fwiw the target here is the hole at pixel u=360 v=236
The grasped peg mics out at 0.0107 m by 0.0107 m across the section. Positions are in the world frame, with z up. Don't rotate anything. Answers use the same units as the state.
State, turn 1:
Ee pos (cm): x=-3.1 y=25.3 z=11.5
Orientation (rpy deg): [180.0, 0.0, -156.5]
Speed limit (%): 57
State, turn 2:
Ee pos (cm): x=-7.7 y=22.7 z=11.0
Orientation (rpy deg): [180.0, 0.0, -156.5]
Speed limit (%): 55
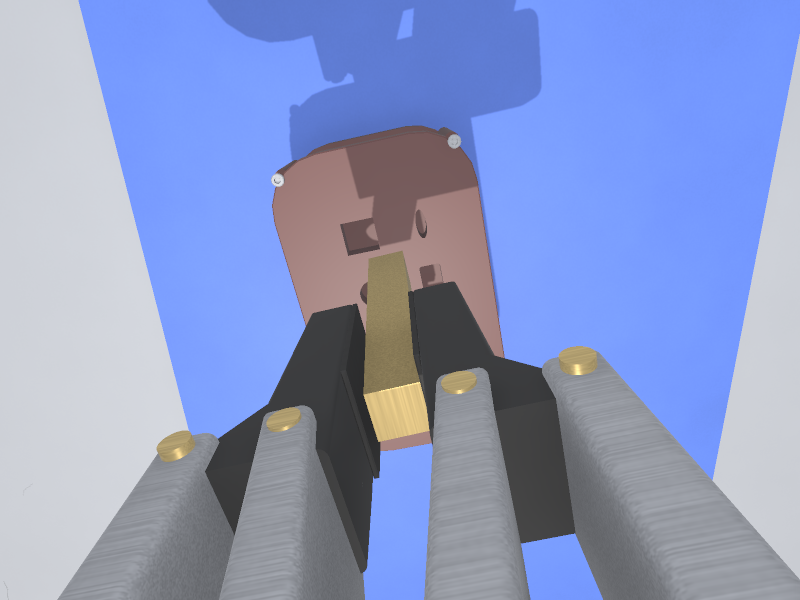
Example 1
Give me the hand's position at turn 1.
x=-3.1 y=25.3 z=11.5
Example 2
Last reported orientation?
[180.0, 0.0, -156.5]
